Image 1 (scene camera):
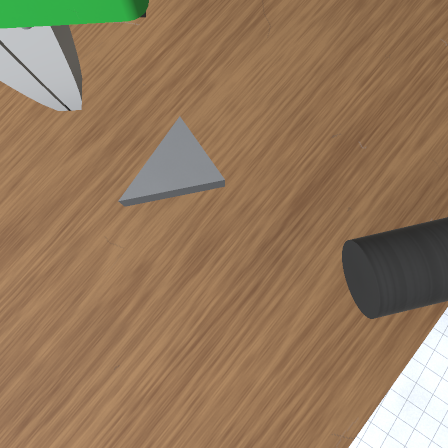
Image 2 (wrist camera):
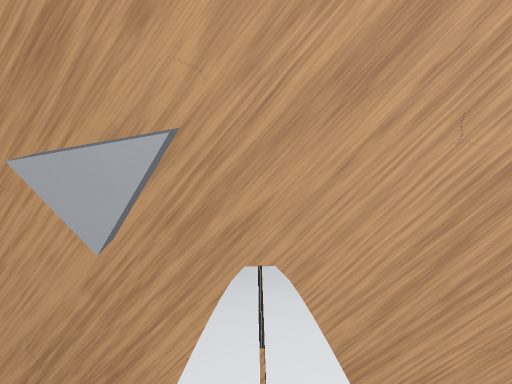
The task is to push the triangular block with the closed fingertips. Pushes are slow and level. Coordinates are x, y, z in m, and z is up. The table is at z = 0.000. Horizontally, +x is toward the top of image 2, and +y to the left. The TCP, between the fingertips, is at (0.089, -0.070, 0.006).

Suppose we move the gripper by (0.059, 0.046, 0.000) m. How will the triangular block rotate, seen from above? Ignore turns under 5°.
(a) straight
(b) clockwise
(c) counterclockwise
c
